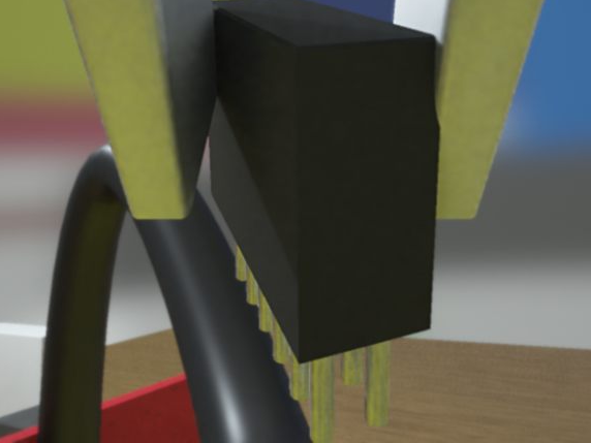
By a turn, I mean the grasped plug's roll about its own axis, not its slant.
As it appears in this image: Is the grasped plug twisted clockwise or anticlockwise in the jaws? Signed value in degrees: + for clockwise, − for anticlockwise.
-20
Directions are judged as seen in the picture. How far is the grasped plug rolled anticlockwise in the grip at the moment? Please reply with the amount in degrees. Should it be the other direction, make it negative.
20
